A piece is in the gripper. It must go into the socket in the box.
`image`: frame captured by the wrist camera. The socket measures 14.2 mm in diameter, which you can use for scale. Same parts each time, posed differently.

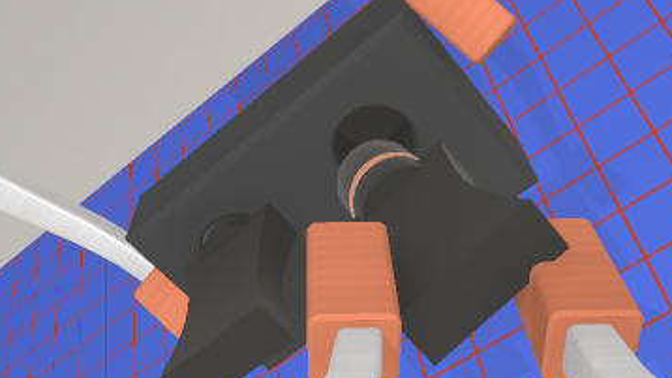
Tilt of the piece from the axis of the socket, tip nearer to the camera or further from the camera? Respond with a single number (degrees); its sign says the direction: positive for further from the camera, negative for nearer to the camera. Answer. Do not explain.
9
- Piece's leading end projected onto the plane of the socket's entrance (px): (373, 165)

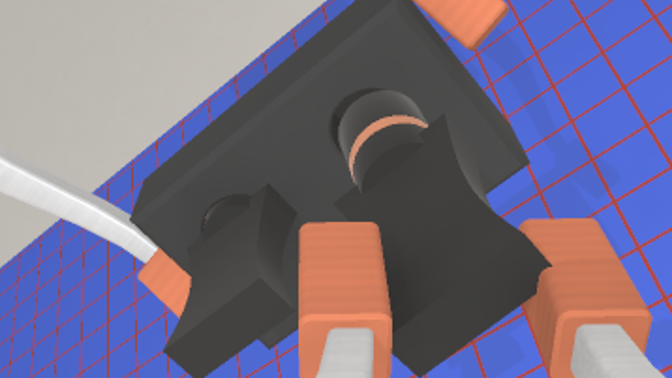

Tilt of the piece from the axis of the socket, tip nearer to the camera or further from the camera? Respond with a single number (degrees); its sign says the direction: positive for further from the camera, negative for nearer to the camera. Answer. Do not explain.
-5
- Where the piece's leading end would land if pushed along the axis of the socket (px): (374, 102)
